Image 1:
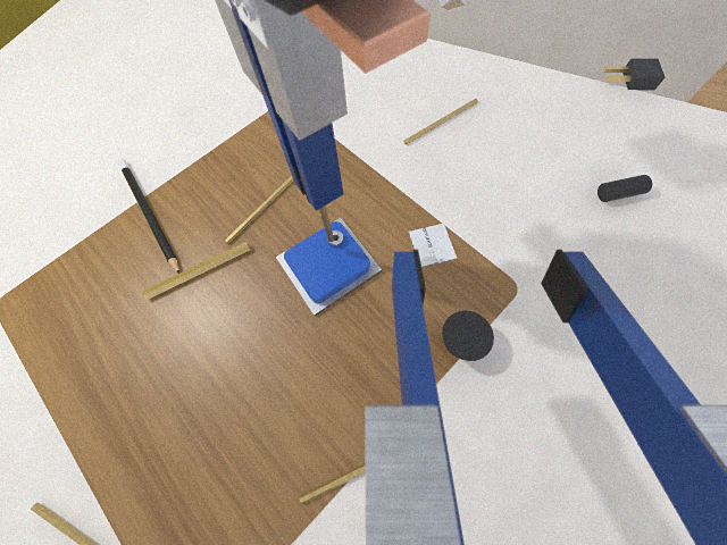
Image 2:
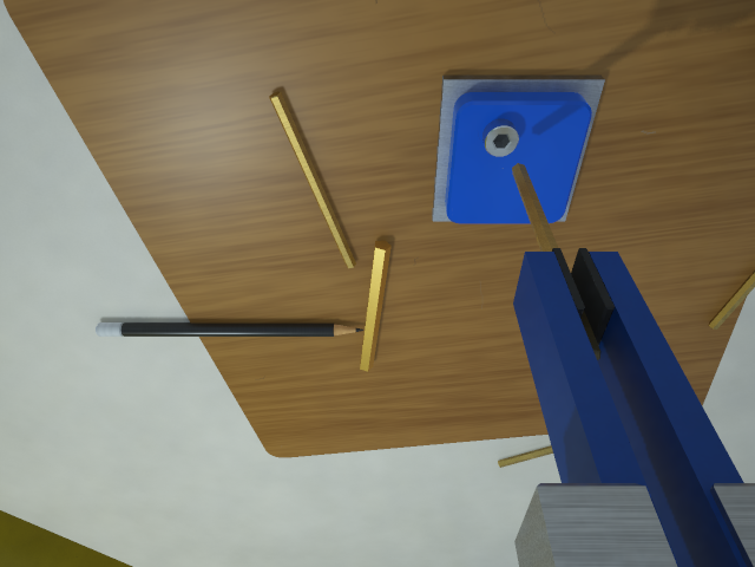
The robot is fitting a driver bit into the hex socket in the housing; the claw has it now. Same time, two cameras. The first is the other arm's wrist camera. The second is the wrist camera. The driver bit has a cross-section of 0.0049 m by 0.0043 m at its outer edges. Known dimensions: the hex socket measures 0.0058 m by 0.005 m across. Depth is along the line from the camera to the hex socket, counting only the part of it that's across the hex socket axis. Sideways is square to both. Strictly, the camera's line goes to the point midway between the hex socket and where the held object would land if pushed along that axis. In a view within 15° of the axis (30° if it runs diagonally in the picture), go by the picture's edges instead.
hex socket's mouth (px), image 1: [335, 237]
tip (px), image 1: [331, 239]
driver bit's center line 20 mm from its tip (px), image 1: [327, 225]
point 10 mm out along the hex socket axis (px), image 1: [333, 230]
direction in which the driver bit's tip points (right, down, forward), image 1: [0.05, 0.38, 0.92]
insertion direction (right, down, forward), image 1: [0.04, 0.38, 0.92]
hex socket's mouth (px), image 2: [501, 142]
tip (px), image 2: [518, 168]
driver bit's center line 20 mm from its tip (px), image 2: [530, 200]
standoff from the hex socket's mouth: 9 mm
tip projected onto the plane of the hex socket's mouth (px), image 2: [513, 155]
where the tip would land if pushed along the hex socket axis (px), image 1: [332, 245]

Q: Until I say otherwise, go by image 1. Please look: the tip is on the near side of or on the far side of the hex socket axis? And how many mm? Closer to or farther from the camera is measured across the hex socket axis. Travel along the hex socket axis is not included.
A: 6 mm to the near side

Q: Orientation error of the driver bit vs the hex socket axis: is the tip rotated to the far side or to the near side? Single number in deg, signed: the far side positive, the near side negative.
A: 0

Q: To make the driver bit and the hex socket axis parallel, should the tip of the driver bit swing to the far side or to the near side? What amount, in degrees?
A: 0°

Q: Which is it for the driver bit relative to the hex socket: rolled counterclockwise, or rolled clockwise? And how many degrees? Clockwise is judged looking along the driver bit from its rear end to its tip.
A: 15° clockwise

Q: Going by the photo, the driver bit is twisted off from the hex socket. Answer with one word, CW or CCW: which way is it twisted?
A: CW

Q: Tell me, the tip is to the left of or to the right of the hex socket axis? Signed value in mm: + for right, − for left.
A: -3

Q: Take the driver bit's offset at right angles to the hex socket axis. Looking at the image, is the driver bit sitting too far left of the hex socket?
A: Yes
